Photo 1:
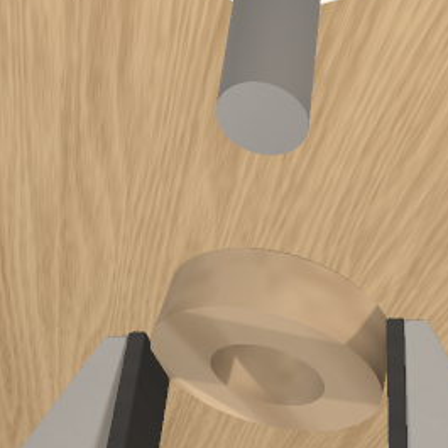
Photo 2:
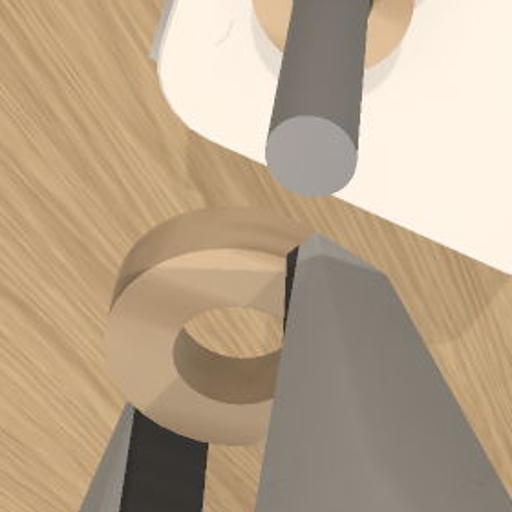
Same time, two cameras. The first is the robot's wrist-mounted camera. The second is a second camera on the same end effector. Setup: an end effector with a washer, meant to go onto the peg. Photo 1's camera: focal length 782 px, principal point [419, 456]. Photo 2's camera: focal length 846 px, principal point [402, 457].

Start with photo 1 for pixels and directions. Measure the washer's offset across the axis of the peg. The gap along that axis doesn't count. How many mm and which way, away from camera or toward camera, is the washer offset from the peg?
1.9 mm away from the camera.

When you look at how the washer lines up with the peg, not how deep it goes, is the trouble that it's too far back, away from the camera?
Yes

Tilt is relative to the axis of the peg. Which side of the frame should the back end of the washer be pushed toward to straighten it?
Right

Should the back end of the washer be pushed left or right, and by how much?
Right, 8.1°

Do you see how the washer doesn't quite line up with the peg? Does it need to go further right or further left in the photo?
It needs to go further left.
